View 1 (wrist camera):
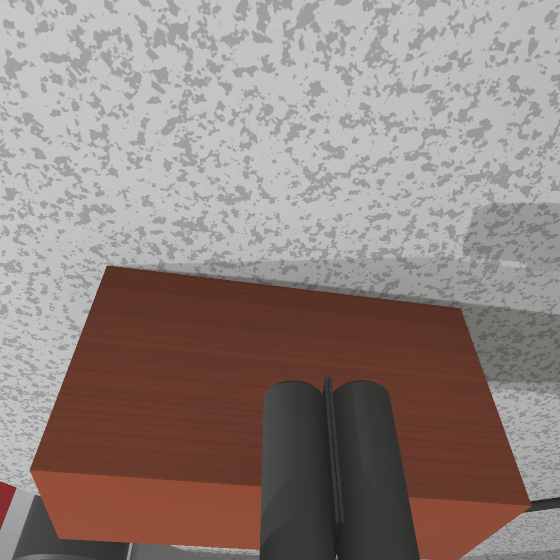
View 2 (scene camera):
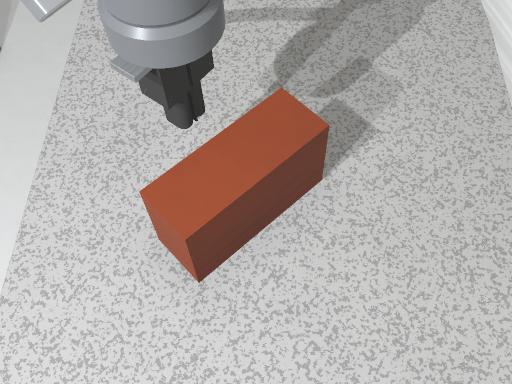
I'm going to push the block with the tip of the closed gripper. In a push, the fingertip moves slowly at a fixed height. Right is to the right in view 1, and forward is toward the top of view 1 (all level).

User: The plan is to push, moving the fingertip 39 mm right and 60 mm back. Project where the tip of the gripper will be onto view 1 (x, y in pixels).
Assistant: (432, 504)

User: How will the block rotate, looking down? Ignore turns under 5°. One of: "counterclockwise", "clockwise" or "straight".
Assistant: clockwise

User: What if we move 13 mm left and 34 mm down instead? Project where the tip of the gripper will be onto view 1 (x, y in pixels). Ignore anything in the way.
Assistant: (273, 301)

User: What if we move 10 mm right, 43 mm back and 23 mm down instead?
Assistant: (341, 414)

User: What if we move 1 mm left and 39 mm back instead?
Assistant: (313, 476)

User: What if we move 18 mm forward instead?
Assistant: (328, 360)

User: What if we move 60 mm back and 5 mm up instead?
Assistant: (313, 521)

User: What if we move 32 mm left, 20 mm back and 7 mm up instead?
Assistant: (198, 473)

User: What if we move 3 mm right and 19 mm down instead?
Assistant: (330, 342)

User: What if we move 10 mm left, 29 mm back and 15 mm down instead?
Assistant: (282, 411)
